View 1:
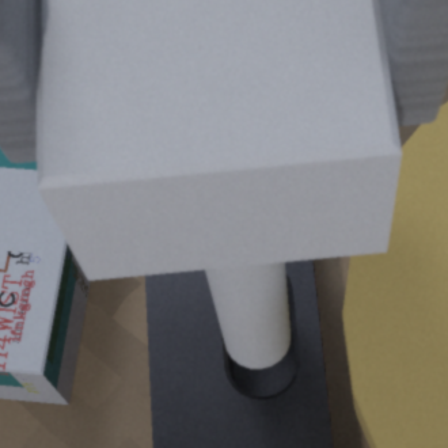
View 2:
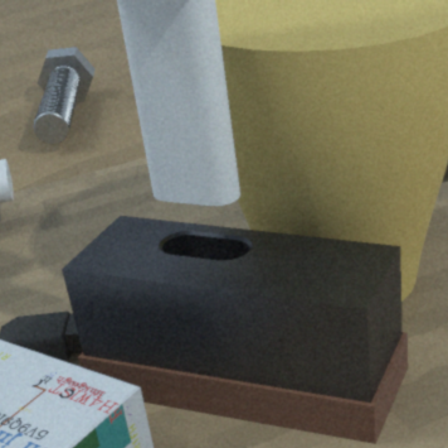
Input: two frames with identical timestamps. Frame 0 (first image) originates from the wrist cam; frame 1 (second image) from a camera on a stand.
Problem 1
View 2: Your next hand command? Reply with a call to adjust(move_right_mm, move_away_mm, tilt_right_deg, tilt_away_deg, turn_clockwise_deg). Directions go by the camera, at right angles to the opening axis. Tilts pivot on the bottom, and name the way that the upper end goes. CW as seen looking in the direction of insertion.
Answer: adjust(0.1, 0.0, 0, 0, 0)
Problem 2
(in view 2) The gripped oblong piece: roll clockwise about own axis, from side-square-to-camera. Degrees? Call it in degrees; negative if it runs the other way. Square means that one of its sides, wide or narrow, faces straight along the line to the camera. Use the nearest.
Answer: 29.5
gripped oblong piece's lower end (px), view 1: x=254, y=299
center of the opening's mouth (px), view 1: x=259, y=327
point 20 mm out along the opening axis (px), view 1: x=254, y=299
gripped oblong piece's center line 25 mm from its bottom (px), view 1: x=247, y=257
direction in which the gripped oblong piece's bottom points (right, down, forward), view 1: [0.05, 0.38, 0.92]
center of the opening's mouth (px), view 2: x=205, y=245
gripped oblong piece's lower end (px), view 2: x=196, y=194
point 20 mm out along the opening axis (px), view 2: x=196, y=192
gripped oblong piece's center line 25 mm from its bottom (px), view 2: x=185, y=123
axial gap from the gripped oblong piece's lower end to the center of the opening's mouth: 19.5 mm
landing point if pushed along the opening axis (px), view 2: x=204, y=245
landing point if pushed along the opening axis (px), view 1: x=258, y=327
